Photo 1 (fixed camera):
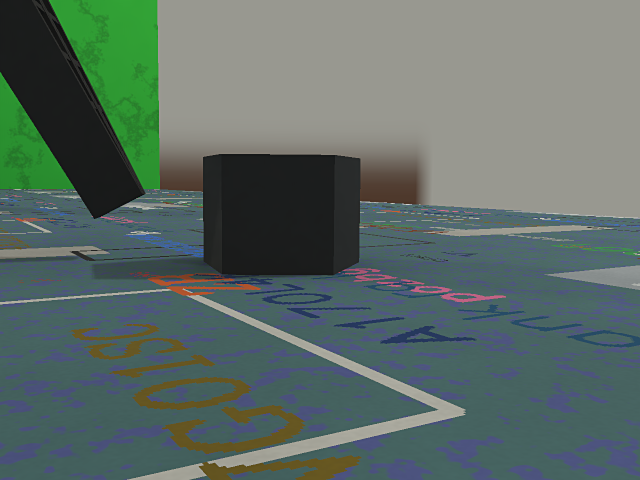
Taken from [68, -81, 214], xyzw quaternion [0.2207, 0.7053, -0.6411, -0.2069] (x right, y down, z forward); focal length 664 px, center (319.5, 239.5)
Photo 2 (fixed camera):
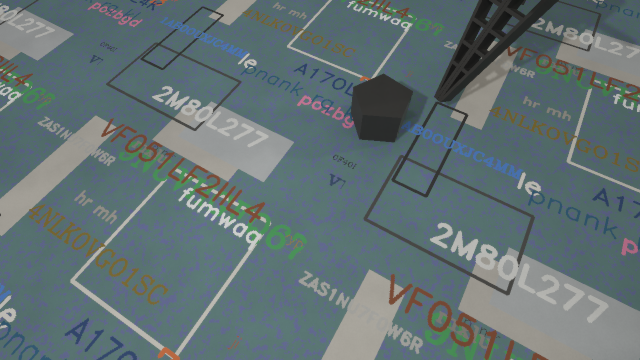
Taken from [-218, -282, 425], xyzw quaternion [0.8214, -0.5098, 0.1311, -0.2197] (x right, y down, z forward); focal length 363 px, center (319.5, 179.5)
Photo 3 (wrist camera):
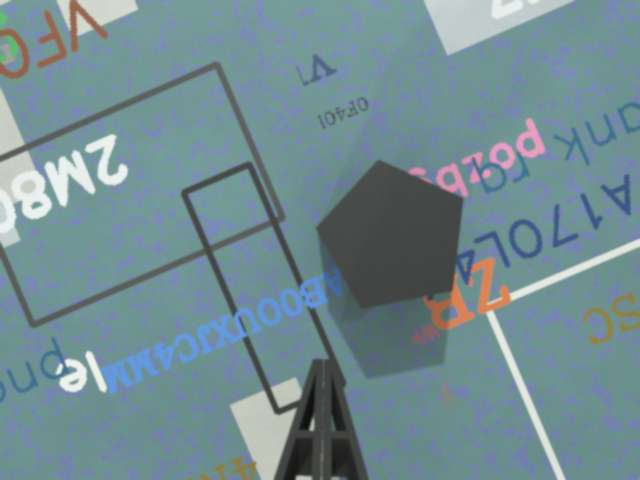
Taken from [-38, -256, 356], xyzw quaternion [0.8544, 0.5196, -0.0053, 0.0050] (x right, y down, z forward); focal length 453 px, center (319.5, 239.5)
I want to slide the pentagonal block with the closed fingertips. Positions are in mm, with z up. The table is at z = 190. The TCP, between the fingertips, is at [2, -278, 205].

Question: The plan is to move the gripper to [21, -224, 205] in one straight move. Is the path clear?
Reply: Yes.
